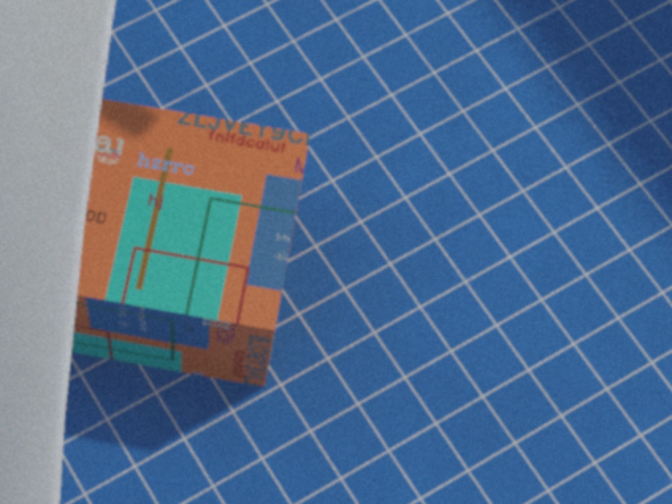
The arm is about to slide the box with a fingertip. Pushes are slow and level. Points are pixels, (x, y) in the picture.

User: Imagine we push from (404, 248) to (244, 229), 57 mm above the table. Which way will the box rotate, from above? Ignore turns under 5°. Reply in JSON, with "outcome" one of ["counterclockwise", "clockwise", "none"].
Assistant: {"outcome": "none"}
